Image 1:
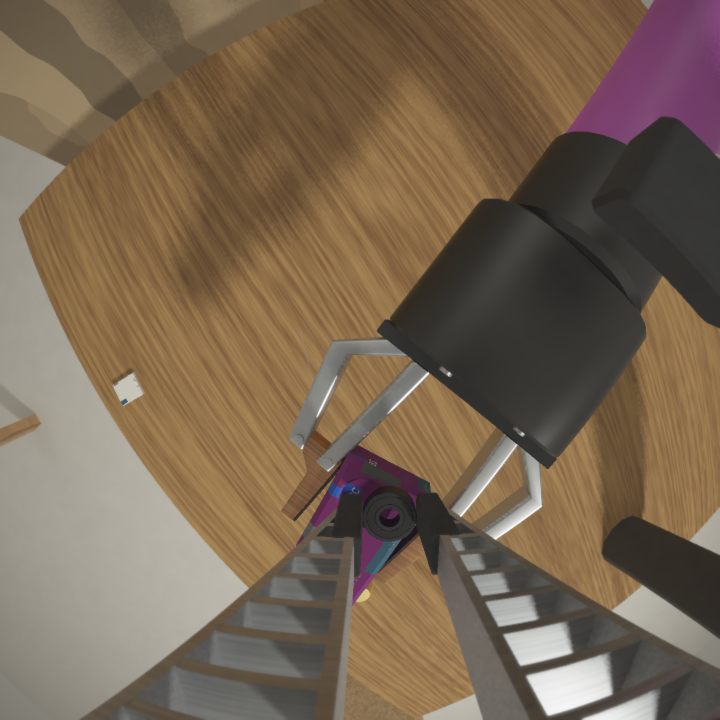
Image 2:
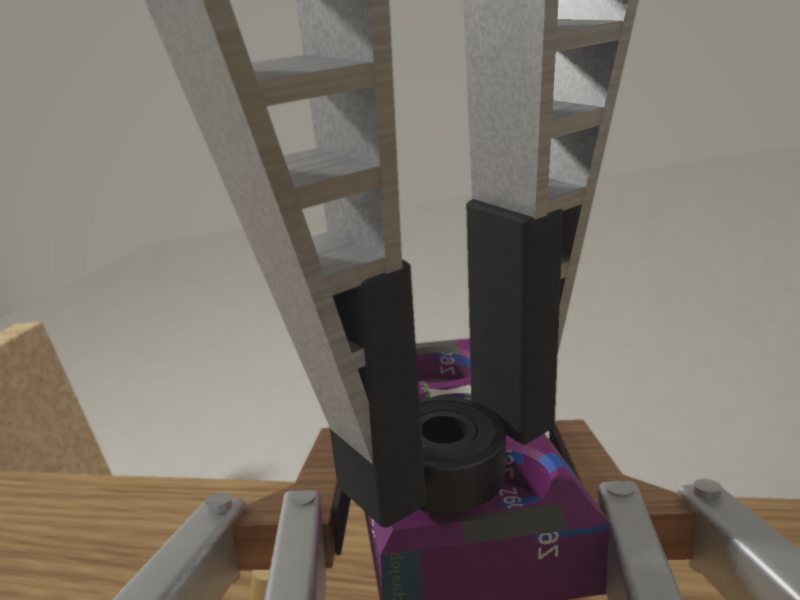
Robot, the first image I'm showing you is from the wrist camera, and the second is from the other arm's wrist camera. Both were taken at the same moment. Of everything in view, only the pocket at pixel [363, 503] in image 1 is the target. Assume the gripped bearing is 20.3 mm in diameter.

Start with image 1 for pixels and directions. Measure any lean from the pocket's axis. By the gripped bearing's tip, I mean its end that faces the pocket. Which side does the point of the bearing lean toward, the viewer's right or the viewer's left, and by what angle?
The viewer's left, 3.0°
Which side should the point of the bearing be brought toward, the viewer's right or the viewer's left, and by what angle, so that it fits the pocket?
The viewer's right, 3.0°
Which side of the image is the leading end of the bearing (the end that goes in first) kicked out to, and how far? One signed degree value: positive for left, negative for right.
3.0°
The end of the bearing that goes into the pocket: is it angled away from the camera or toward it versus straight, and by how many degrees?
Away from the camera, 7.2°
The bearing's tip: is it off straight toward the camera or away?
Away, by 7.2°.
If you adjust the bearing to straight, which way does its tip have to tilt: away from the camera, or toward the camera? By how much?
Toward the camera, 7.2 degrees
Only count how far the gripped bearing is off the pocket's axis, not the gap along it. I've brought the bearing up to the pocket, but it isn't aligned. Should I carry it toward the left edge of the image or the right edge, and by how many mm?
The left edge, 10.5 mm
